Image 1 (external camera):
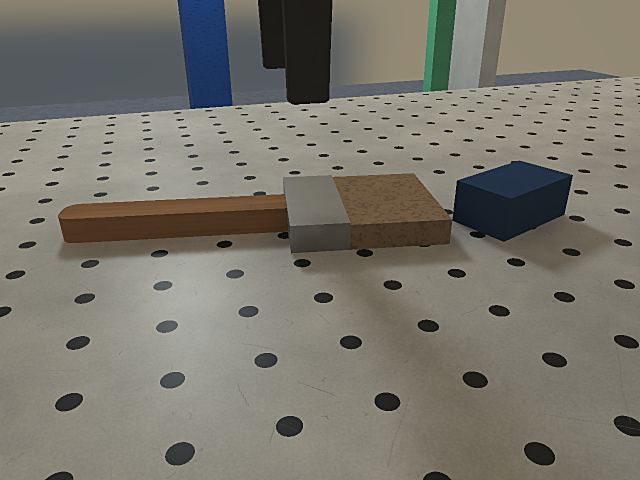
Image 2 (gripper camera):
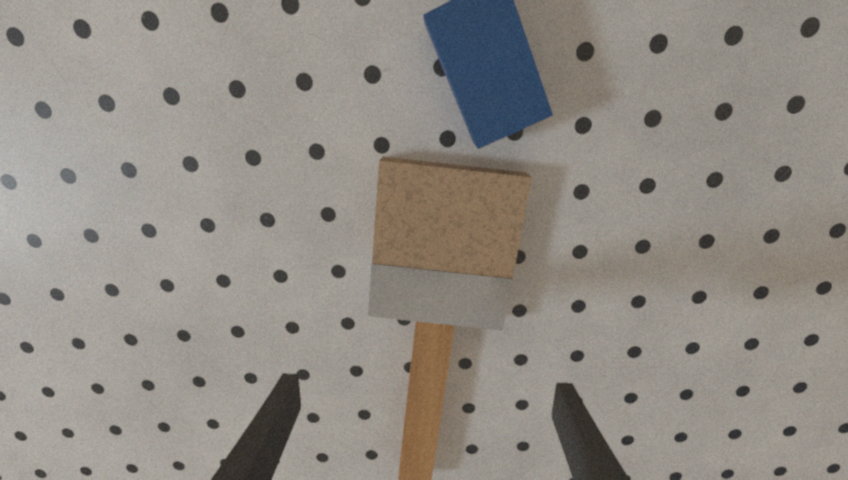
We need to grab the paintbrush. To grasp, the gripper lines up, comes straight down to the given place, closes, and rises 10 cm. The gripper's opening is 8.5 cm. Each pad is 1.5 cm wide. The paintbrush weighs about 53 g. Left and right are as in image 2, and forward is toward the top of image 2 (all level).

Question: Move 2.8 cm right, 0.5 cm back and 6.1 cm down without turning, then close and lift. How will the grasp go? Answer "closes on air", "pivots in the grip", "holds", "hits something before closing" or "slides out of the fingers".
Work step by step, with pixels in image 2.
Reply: Open fingertips: (397, 314) and (576, 319)
Their height above the table: 0.5 cm
Way in: a finger hits the paintbrush at (387, 310).
Answer: hits something before closing

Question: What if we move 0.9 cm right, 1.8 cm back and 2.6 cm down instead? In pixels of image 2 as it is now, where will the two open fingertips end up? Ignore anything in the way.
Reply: (344, 384) and (553, 391)

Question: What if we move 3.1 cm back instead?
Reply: (308, 461) and (544, 470)

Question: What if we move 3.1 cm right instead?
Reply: (393, 391) and (648, 400)

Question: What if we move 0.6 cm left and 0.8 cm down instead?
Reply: (290, 374) and (530, 382)
